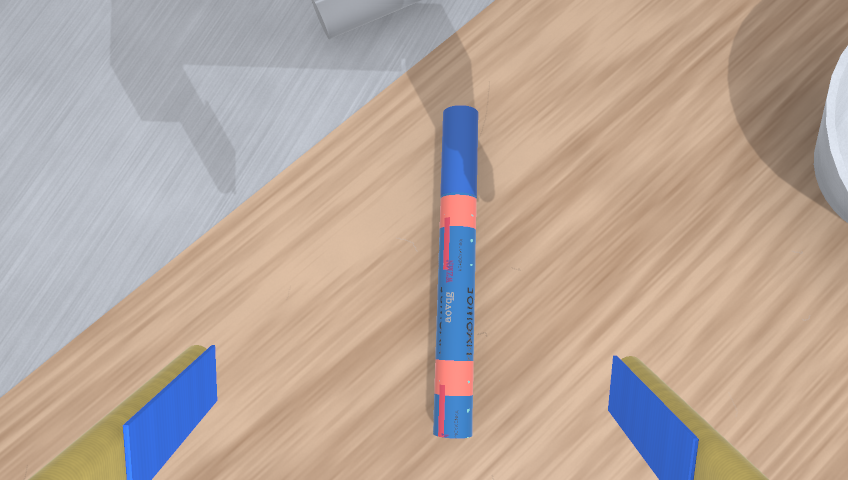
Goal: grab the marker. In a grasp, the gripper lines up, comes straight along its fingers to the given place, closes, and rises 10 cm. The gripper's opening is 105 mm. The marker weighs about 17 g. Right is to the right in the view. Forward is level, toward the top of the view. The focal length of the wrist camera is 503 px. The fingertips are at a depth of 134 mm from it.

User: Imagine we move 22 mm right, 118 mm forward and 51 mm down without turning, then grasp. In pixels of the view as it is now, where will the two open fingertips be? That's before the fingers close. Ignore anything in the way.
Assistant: (340, 65) and (595, 73)

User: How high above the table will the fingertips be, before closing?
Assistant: 34 mm

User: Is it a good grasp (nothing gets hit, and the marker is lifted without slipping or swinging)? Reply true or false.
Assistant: false

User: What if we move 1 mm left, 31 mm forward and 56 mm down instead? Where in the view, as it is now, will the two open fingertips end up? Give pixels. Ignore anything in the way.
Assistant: (276, 278) and (547, 286)

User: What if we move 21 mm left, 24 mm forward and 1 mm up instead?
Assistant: (143, 283) and (530, 293)

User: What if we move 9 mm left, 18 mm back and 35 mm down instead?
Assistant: (225, 421) and (544, 428)

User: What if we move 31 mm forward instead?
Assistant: (225, 258) and (602, 268)

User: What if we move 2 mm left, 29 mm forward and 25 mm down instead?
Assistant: (246, 276) and (568, 284)

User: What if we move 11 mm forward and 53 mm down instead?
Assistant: (274, 331) and (554, 339)

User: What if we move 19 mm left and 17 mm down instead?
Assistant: (174, 368) and (525, 377)

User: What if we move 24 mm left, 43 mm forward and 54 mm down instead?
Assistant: (217, 248) and (488, 255)
